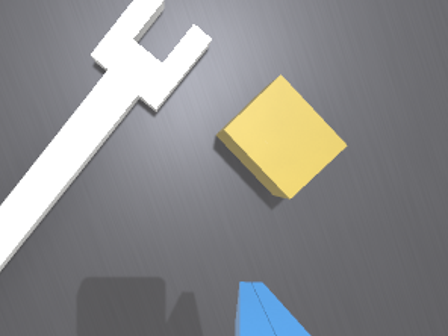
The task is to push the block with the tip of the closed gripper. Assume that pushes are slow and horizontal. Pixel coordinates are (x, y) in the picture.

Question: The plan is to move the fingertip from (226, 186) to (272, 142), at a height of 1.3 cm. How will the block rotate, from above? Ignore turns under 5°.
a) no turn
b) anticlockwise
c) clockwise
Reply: a
